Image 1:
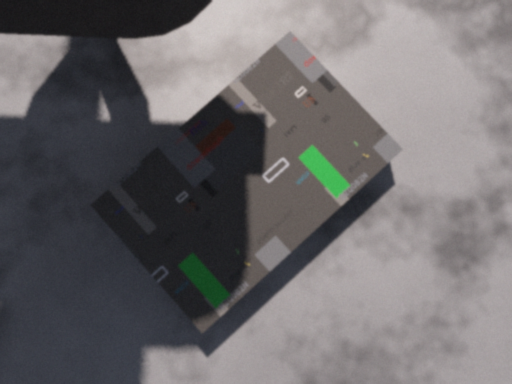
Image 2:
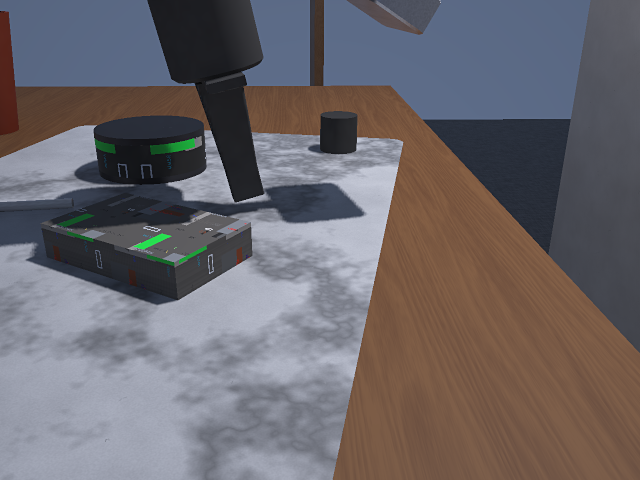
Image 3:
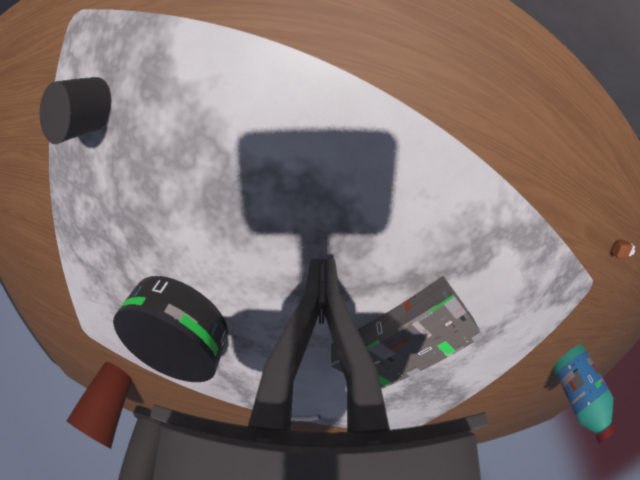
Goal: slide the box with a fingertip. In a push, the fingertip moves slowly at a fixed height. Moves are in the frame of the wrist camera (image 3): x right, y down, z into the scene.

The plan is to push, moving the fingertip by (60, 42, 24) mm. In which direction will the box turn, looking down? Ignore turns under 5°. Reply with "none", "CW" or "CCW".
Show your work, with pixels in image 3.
The push goes from (322, 271) to (409, 327).
In image 3, it goes mostly right.
The center of mass is at (407, 343).
The push's line passes above the center of mass.
Pushing right, above the center of mass, turns it clockwise.
Answer: CW
